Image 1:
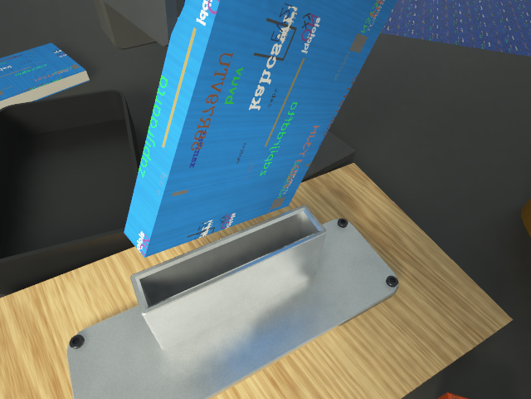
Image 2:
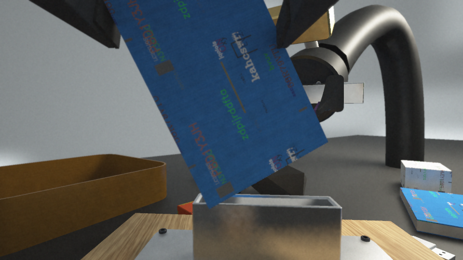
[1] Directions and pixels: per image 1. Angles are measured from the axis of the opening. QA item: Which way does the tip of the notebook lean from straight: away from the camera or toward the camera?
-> The tip leans 13° toward the camera.
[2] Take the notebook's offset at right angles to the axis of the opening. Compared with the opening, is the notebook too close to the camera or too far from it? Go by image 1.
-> Too far
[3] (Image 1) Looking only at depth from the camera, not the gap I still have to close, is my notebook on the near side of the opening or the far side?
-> It's on the far side.
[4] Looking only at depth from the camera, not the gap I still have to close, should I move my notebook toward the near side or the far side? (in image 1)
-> Toward the near side.
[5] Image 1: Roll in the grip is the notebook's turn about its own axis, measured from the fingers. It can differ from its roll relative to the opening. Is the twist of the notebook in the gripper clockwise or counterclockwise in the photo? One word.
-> counterclockwise
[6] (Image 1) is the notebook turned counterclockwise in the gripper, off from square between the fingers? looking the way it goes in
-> yes
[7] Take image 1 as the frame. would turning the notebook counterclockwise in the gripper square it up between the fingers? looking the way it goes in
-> no
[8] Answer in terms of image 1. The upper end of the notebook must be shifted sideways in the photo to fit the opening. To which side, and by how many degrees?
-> Left, 23°
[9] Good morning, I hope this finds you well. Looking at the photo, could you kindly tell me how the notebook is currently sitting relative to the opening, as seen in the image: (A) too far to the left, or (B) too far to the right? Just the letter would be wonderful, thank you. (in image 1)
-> A
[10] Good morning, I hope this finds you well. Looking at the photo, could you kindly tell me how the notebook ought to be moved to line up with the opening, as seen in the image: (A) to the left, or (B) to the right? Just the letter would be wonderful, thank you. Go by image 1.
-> B
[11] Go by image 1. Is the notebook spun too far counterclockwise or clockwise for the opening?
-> Counterclockwise
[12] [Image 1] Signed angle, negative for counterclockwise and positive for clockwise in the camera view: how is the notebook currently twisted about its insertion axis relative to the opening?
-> -17°
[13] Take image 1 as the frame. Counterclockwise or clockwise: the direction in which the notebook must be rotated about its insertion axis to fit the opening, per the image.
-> clockwise
